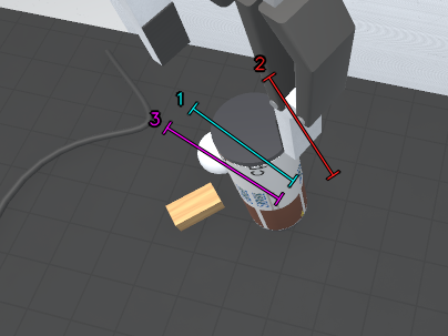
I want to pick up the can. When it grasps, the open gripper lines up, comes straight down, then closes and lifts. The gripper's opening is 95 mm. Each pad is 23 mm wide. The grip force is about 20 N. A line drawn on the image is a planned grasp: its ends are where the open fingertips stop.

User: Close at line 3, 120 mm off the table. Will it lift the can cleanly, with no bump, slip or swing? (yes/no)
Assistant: no
